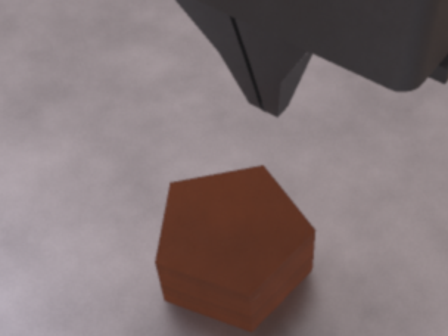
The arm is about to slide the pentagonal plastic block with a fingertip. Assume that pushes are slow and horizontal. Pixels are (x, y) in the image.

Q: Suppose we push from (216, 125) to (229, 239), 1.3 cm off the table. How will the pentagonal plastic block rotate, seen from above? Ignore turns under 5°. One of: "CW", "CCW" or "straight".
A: straight

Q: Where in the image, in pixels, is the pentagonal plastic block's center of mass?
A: (232, 246)

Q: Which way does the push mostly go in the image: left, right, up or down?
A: down
